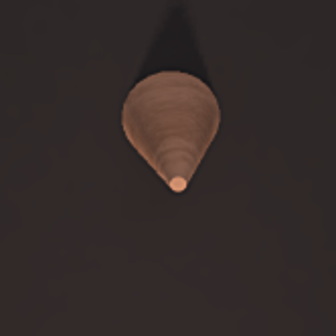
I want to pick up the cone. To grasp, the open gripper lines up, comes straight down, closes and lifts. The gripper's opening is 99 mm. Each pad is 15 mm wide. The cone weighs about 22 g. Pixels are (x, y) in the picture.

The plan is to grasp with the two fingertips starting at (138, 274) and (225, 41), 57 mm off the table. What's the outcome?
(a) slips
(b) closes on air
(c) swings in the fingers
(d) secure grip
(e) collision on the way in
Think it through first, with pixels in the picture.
Way in: clear.
The fingers overlap it by 6 mm from their tips.
Width at the pads: 9 mm
Once gripped, the pads press on it about 15° from head-on.
Weight: about 22 g
Center of mass: (172, 133), 0 mm horizontally from the middle of where it's gripped
The pads can hold that.
Answer: d
